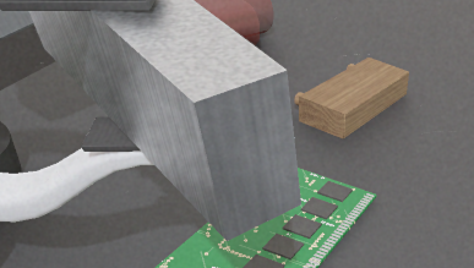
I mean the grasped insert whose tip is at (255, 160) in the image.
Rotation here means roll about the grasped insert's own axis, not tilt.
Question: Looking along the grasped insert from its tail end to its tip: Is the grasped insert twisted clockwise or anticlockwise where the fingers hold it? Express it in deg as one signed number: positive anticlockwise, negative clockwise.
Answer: 6
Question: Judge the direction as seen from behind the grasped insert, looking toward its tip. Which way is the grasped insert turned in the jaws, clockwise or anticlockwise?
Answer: anticlockwise
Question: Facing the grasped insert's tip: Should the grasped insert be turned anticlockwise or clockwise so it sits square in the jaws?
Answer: anticlockwise
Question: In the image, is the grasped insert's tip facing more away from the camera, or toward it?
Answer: toward
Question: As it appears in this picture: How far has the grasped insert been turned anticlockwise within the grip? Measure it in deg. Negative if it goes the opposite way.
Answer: -6
